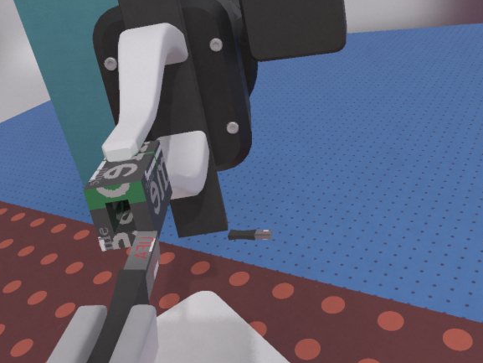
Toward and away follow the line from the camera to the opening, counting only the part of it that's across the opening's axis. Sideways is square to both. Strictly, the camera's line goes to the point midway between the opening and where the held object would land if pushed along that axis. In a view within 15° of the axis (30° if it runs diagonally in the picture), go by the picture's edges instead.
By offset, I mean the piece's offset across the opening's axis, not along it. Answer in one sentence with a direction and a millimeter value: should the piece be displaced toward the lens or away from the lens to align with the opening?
It should be displaced 1.0 mm toward the lens.
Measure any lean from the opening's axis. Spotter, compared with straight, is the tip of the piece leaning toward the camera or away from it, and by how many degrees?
Toward the camera, 3°
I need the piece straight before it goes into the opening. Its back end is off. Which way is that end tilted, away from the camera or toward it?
Away from the camera.
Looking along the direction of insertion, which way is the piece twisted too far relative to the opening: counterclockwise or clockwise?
clockwise
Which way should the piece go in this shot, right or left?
It should go left.
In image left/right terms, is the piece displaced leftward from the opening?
No
